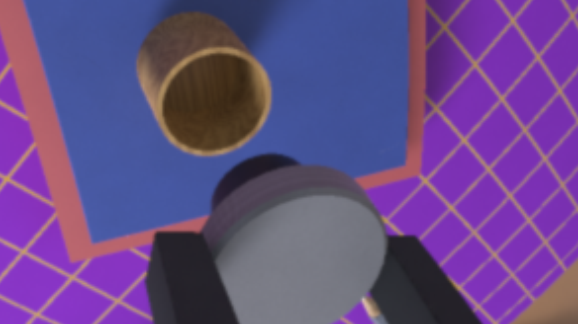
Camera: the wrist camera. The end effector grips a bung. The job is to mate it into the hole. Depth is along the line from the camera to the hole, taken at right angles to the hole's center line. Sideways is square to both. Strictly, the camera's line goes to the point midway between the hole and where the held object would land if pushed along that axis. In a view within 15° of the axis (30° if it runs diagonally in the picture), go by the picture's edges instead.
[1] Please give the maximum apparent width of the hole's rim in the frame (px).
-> 108
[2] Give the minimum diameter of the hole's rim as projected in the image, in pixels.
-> 94
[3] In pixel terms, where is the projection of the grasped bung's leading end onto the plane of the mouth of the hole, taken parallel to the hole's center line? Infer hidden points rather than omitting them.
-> (210, 111)
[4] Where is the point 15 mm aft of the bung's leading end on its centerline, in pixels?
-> (284, 245)
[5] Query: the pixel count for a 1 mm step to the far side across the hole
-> 3.4
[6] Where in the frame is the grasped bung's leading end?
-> (261, 199)
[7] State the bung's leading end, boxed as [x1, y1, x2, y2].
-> [210, 153, 310, 241]
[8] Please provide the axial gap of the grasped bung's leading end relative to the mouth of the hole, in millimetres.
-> 39.4
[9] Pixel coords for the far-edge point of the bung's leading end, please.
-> (280, 232)
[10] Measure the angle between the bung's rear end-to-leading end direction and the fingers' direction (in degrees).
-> 3
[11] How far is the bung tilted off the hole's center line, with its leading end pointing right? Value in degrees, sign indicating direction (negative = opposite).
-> 1
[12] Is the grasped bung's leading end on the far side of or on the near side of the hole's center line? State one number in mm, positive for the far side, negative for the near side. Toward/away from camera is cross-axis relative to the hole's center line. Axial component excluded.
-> 1.2
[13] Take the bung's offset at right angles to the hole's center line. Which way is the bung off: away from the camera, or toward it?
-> away
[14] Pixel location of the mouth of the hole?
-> (215, 103)
